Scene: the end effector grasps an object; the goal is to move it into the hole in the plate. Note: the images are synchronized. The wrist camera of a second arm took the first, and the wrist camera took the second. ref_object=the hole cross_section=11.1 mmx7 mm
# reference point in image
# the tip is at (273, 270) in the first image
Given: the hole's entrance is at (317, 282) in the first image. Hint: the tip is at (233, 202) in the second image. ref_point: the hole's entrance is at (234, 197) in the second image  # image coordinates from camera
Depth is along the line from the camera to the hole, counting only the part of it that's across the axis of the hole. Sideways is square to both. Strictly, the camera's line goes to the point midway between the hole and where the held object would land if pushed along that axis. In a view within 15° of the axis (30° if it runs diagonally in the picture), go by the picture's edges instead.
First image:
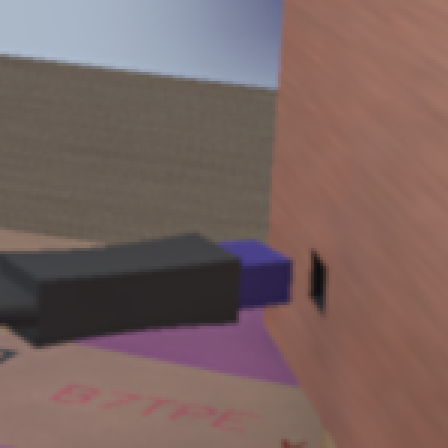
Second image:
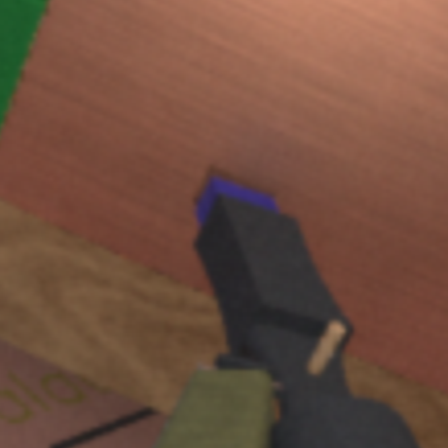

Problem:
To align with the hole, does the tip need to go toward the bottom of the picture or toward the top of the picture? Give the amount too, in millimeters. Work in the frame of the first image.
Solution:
Down, 1.4 mm
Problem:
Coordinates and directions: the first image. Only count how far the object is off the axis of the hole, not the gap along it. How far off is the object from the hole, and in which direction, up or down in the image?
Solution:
1.4 mm up
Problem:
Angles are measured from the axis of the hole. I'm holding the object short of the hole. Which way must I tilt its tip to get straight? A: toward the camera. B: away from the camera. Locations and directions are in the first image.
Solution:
A
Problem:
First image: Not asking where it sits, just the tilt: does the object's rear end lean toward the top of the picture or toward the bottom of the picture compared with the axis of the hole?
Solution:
Down
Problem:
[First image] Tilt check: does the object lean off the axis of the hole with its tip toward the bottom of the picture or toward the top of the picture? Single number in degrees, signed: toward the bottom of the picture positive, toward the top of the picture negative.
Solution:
-6
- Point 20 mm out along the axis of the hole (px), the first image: (169, 280)
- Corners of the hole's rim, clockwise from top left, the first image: (311, 246), (327, 267), (323, 318), (308, 295)
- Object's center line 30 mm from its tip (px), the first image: (67, 294)
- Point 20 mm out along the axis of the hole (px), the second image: (216, 246)
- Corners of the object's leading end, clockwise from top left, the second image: (212, 176), (269, 196), (253, 228), (196, 209)
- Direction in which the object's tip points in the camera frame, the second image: [-0.30, -0.38, 0.87]
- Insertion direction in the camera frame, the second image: [0.00, -0.24, 0.97]
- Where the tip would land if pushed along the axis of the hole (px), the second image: (238, 189)
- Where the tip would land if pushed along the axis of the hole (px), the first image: (318, 271)
